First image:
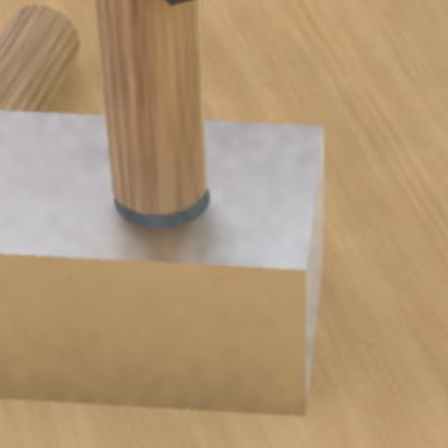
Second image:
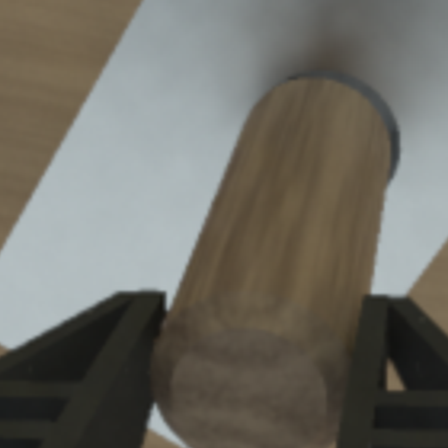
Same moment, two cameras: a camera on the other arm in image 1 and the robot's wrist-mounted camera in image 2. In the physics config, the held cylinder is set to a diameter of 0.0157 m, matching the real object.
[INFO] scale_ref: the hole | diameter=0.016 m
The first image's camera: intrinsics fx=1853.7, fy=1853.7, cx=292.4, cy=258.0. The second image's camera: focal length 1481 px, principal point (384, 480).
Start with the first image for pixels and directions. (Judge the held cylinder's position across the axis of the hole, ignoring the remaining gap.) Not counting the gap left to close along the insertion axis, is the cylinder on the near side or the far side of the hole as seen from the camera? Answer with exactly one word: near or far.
far
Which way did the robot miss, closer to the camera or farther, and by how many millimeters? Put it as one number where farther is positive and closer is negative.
+1 mm
